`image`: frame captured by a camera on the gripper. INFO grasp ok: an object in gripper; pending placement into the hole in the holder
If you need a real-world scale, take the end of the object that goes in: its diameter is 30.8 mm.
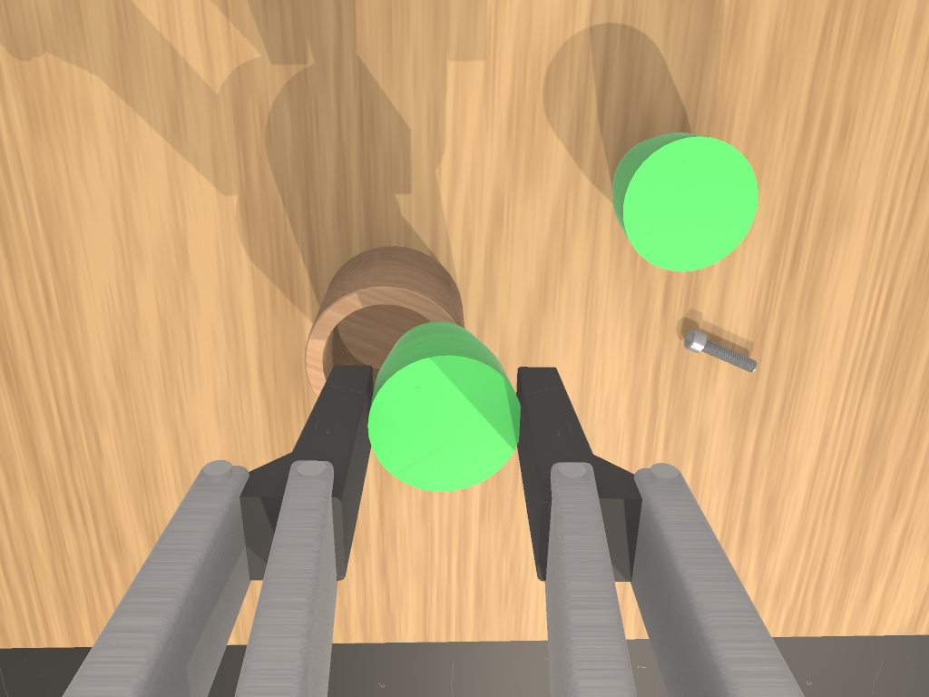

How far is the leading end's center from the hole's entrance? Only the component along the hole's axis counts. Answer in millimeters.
1.7 mm
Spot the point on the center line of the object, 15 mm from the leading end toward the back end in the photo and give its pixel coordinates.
(441, 394)
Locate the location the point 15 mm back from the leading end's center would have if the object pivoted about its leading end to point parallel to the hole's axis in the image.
(437, 394)
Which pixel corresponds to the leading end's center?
(437, 367)
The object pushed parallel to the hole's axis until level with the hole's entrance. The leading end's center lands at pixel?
(437, 364)
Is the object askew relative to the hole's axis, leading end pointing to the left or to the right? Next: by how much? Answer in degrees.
Left, 3°
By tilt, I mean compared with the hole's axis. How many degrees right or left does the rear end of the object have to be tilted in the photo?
3° left.
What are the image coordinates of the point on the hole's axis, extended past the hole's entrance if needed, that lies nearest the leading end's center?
(386, 367)
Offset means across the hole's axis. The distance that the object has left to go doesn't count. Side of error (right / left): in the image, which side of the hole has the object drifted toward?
Right
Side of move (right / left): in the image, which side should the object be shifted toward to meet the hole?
Left
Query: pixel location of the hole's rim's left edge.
(322, 360)
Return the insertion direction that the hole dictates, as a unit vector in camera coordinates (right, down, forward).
[-0.04, -0.39, 0.92]
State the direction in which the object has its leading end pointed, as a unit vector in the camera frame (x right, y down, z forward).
[-0.09, -0.39, 0.92]
